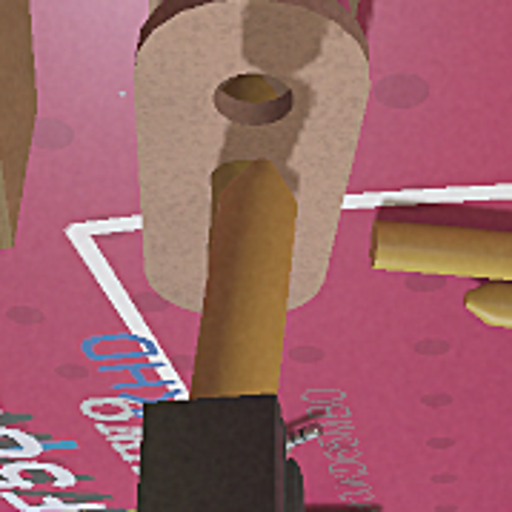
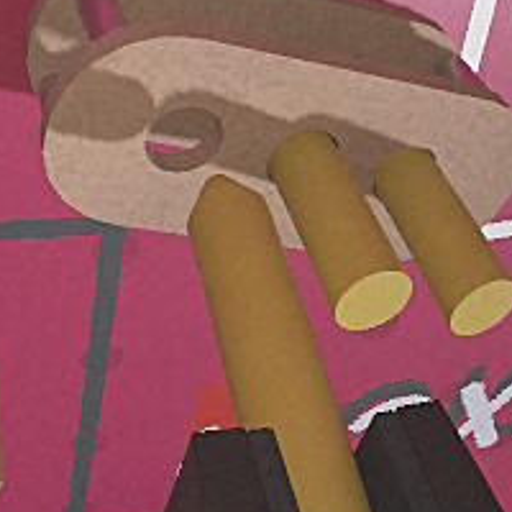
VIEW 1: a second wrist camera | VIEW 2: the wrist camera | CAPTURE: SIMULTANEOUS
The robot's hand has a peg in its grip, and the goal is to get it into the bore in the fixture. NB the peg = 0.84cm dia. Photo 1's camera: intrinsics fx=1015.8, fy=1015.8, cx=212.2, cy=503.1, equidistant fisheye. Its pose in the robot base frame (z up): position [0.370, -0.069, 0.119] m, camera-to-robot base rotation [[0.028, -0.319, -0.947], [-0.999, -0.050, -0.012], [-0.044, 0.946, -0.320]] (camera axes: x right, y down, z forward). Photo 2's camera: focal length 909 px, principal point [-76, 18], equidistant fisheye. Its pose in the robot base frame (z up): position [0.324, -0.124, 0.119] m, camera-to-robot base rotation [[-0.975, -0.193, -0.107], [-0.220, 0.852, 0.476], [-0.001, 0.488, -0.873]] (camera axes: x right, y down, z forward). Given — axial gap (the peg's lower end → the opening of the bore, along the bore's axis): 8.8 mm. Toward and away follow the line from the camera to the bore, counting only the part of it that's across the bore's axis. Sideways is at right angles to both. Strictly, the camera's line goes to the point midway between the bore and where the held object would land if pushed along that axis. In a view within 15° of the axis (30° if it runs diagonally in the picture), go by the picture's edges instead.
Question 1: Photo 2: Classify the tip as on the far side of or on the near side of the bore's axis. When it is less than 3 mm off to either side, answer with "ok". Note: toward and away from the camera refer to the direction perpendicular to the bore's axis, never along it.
ok
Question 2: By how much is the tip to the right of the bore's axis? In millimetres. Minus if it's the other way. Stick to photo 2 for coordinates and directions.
1.5
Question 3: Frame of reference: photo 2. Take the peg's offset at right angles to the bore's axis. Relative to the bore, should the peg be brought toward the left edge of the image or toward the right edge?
It should be brought toward the left edge.
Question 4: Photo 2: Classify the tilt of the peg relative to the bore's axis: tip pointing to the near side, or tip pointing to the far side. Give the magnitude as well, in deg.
near side, 4°
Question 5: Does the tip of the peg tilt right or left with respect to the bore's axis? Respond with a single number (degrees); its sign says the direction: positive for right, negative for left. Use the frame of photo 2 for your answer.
2
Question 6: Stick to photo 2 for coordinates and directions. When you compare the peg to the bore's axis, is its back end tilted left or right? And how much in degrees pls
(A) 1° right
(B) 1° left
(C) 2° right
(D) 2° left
D
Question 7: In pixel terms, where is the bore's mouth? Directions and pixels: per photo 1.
[253, 100]
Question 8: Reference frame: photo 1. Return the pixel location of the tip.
[262, 166]
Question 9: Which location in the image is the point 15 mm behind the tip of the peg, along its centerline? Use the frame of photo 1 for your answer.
[247, 283]
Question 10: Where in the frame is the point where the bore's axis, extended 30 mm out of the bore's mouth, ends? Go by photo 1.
[246, 331]
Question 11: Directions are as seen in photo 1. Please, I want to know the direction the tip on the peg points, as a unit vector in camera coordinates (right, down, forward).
[0.12, -0.94, 0.31]
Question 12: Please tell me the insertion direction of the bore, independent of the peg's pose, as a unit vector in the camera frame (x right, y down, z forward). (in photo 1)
[0.04, -0.95, 0.32]
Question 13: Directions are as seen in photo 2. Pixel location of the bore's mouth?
[184, 140]
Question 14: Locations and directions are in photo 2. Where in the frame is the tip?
[216, 183]
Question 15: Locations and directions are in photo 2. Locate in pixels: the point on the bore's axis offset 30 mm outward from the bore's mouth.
[259, 347]
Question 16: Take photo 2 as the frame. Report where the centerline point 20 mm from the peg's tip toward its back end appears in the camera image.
[266, 340]
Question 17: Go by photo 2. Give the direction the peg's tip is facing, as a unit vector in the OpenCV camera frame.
[0.00, -0.56, 0.83]
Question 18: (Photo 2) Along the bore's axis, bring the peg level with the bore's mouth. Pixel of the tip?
[195, 132]
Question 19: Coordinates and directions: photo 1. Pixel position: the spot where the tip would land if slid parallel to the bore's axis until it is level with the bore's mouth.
[264, 105]
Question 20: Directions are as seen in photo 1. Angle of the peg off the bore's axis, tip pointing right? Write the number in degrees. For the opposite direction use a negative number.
5
